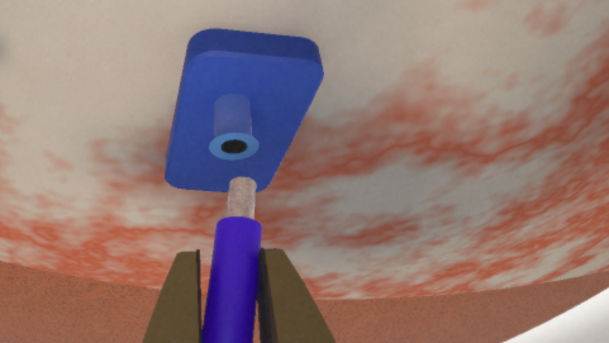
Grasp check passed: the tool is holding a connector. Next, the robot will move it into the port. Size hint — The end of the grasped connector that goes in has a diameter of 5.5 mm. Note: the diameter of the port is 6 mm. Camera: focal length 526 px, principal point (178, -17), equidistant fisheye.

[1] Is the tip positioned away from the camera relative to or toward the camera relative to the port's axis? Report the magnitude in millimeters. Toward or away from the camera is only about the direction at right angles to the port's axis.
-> Toward, 3 mm

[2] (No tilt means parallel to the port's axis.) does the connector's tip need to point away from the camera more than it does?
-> no

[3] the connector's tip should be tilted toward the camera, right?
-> yes

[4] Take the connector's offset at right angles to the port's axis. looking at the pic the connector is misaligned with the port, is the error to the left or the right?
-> to the right

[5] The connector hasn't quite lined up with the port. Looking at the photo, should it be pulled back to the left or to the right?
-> It should be pulled back to the left.
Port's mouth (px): (234, 146)
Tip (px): (243, 181)
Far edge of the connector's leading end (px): (243, 185)
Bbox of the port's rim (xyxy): [220, 139, 247, 153]
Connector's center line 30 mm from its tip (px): (229, 317)
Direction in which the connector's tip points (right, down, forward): [0.15, -0.58, 0.80]

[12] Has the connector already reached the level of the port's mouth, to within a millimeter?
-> No
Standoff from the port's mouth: 11 mm
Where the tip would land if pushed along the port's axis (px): (241, 139)
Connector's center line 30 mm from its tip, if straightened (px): (248, 320)
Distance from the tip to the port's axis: 3 mm
